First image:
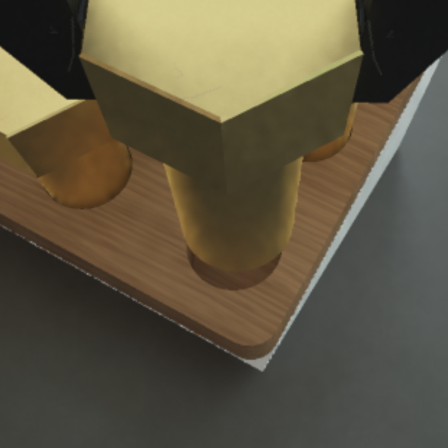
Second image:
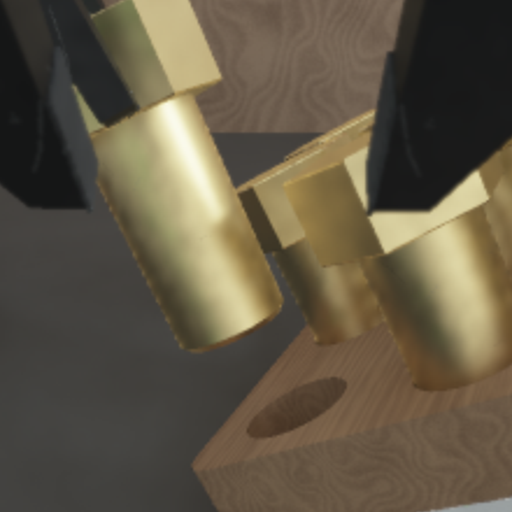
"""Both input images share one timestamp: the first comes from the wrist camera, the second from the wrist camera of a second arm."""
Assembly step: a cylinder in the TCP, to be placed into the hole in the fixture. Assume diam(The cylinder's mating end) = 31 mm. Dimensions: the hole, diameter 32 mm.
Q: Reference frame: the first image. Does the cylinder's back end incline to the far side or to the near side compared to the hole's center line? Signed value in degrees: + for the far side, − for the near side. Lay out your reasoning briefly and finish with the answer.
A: If it were straight, the cylinder would be seen about 23° from end-on
It's seen about 26° from end-on
Its back end leans 26 - 23 = 3° to the far side, so its tip points to the near side
Answer: 3
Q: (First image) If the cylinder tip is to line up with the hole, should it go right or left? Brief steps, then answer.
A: Tip at x=237, y=222, hole at x=234, y=243
Gap along the axis ≈ 29.0 mm
Pushed straight in, it lands at x=241, y=257
Its miss has a component of 5.6 px right
Scale that way ≈ 3.04 px/mm
Offset = 5.6 / 3.04 = 1.8 mm
Answer: left
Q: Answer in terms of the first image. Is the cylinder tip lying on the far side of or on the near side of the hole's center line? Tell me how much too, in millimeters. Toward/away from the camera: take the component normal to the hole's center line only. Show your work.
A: The first image: tip at x=237, y=222, hole at x=234, y=243
The second image: tip at x=234, y=328, hole at x=296, y=406
Let g be the gap along the axis, d the offset away from the first image's camera, and s the offset to the right in the first image
s ≈ 1.8 mm
In the first image it looks 5.9 mm out along the axis: 0.36 g + 0.93 d - 0.01 s = 5.9
In the second image it looks 26.7 mm out along the axis: 0.95 g + 0.02 d - 0.33 s = 26.7
Solving: g = 28.8 mm, d = -4.8 mm
Answer: near side, 4.8 mm
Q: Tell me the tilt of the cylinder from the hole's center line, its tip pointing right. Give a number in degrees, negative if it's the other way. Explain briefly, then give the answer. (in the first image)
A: Tip at x=237, y=222
50 mm back along its center line: x=230, y=111
If it were straight, that would be at x=226, y=122
The difference has a component of 5.2 px right
At about 5.03 px/mm, that's 5.2 / 5.03 = 1.0 mm
Its back end leans asin(1.0 / 50) = 1° that way, so its tip points left
Answer: -1
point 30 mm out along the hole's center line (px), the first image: x=229, y=205
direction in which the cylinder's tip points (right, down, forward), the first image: [-0.01, 0.40, 0.91]
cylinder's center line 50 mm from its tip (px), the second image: x=150, y=152
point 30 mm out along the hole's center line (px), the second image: x=247, y=315
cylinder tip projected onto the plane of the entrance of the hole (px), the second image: x=282, y=417
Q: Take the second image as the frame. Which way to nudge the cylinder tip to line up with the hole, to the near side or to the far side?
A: far side
